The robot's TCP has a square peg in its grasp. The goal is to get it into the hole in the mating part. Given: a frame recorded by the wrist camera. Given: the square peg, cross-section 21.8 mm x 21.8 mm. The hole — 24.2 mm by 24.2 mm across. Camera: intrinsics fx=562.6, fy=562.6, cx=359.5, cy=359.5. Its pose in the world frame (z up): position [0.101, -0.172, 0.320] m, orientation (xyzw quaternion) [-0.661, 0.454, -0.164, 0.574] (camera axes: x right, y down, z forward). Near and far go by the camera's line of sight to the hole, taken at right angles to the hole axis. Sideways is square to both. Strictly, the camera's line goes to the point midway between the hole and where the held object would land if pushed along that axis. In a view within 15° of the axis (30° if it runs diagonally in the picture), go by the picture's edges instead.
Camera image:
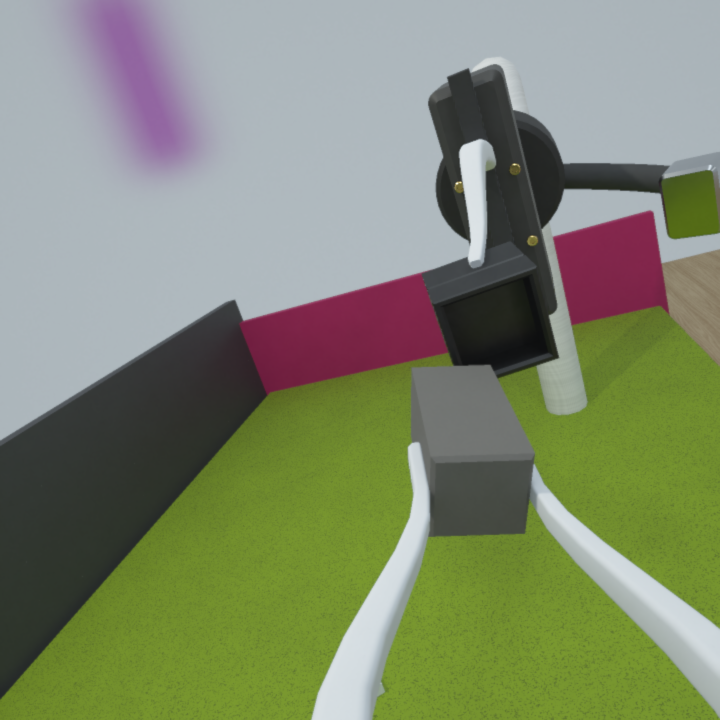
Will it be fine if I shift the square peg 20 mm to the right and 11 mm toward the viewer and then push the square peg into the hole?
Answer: No. Twist the square peg 19° anticlockwise, as seen from its tail end. Then make that move, and guide it straight in.
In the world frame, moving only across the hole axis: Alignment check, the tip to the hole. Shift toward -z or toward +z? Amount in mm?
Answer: +z, 14 mm
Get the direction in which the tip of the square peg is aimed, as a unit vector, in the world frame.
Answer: [0.84, 0.53, 0.13]
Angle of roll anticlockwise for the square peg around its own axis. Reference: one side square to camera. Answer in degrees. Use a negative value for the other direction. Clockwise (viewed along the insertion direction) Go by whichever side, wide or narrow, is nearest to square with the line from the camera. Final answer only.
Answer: -17
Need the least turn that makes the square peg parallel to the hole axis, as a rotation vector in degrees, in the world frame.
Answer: [0, 0, 0]
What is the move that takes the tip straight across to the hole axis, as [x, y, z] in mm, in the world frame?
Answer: [8.2, -16.4, 13.7]
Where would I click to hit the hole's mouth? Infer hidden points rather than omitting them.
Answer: (497, 331)
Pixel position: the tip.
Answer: (448, 399)
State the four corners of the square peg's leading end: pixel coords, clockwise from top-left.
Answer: (414, 369), (485, 366), (481, 427), (413, 429)
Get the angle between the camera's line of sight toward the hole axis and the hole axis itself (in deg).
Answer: 26°
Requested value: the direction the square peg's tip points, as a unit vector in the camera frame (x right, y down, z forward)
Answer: [-0.01, -0.43, 0.90]
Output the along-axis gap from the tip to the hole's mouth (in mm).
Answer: 5 mm
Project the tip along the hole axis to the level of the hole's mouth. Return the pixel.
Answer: (446, 391)
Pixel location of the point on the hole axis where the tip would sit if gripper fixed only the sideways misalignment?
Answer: (501, 338)
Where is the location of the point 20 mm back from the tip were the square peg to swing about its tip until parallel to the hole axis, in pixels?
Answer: (461, 437)
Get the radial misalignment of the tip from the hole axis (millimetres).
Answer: 23 mm
